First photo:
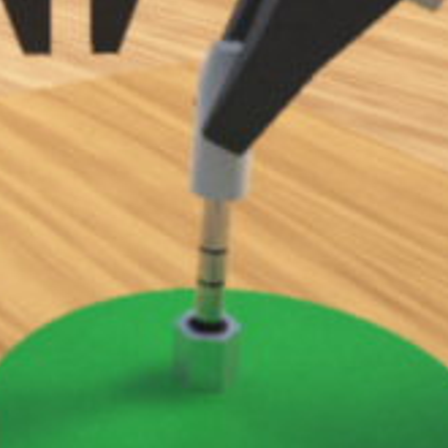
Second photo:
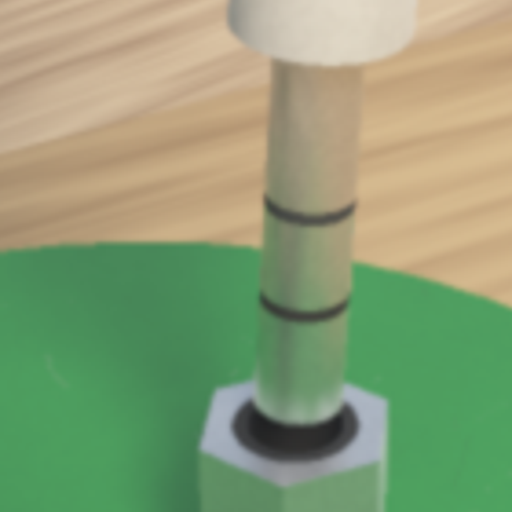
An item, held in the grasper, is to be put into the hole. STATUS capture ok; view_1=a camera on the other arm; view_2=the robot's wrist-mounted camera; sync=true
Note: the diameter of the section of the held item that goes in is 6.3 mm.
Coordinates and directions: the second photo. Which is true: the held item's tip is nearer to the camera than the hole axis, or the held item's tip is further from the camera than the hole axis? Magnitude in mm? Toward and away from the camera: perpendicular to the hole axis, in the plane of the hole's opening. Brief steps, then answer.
The second photo: leading end at [297, 407], hole at [295, 424]
The first photo: leading end at [207, 318], hole at [207, 324]
Let g be the gap along the axis, d the offset away from the second photo's camera, and s the offset to the right in the second photo
s ≈ 0.1 mm
In the second photo it looks 1.1 mm out along the axis: 0.83 g + 0.56 d = 1.1
In the first photo it looks 0.0 mm across the axis (right is positive): -0.99 d - 0.15 s = 0.0
Solving: g = 1.3 mm, d = 0.0 mm
Final answer: 0.0 mm

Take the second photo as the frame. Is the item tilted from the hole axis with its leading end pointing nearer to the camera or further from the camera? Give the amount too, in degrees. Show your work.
Leading end at [297, 407]
30 mm back along its center line: [320, 23]
If it were straight, that would be at [301, 18]
The difference has a component of 4.6 px nearer to the camera
At about 5.87 px/mm, that's 4.6 / 5.87 = 0.8 mm
Its upper end leans asin(0.8 / 30) = 2° that way, so its leading end points further from the camera
Final answer: further, 2 degrees

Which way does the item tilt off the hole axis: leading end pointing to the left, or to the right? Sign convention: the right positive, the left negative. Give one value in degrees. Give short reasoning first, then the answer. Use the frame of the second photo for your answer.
Leading end at [297, 407]
30 mm back along its center line: [320, 23]
If it were straight, that would be at [301, 18]
The difference has a component of 19.6 px to the right
At about 14.94 px/mm, that's 19.6 / 14.94 = 1.3 mm
Its upper end leans asin(1.3 / 30) = 2° that way, so its leading end points to the left
Final answer: -2

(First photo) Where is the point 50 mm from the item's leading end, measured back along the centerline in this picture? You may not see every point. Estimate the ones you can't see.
[225, 99]

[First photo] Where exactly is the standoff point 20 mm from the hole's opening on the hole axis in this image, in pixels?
[212, 241]

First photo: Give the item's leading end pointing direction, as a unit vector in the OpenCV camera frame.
[-0.05, 0.97, 0.22]

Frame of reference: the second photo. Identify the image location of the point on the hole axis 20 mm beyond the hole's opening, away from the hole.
[297, 172]

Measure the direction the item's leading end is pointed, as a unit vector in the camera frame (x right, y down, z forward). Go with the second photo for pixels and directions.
[-0.06, 0.95, 0.31]

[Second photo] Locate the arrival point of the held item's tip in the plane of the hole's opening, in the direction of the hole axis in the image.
[297, 424]

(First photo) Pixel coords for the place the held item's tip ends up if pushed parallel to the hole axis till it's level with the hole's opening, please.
[207, 324]
